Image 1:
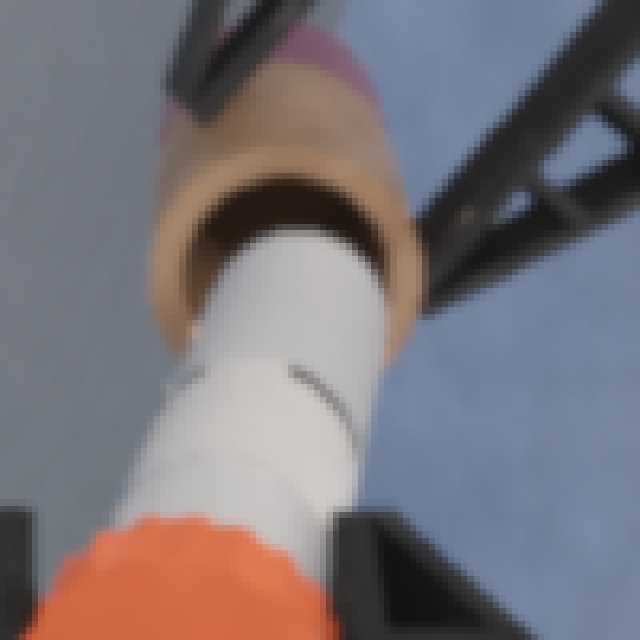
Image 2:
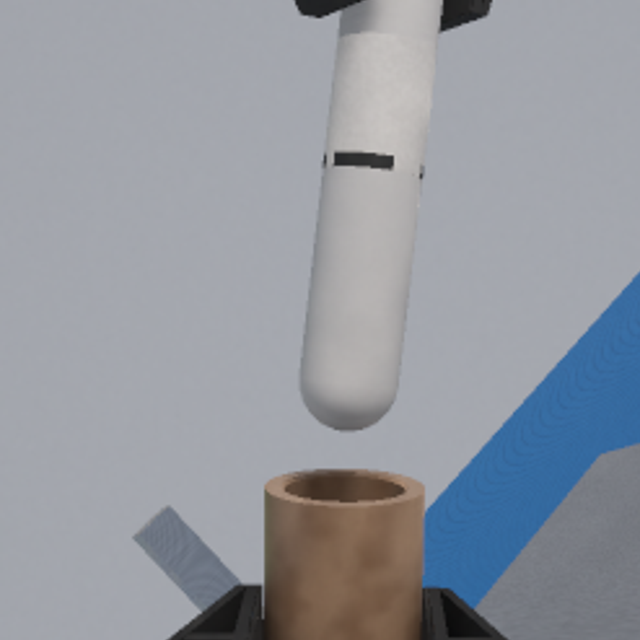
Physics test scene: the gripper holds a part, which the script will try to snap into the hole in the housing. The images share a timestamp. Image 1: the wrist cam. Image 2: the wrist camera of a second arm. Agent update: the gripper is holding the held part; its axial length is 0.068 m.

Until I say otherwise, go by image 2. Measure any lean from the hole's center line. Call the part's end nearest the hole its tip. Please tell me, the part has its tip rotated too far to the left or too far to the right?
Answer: Too far to the left.
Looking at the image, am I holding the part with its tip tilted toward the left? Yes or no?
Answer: Yes
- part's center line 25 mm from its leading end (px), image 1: (269,411)
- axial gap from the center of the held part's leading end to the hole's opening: 7.9 mm
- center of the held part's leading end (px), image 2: (343,430)
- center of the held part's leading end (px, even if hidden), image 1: (306,297)
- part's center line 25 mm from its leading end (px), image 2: (364,240)
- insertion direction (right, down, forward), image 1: [-0.01, -0.14, 0.99]
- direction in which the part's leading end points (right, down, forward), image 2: [-0.11, 0.99, 0.01]
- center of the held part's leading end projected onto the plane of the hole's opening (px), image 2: (342,488)
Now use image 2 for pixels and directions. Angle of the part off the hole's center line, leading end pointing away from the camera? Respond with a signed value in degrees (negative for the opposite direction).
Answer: -4.9
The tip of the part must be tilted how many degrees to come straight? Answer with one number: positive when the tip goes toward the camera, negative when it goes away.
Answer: -4.9°
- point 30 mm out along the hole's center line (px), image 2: (348,260)
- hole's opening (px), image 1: (285,279)
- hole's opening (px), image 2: (344,486)
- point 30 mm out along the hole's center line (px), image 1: (297,412)
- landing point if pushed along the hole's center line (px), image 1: (302,266)
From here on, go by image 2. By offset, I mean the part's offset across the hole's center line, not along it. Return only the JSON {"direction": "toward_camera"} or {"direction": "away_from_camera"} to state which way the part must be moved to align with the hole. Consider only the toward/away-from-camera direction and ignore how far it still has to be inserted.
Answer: {"direction": "away_from_camera"}
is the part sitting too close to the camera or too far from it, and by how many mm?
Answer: too close to the camera, 1.6 mm
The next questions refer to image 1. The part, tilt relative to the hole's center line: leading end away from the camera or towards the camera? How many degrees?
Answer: 0.8 degrees away
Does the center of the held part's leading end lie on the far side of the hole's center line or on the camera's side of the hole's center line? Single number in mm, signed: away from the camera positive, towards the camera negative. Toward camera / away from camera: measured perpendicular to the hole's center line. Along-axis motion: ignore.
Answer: -0.9
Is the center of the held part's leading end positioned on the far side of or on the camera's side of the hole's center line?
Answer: camera's side
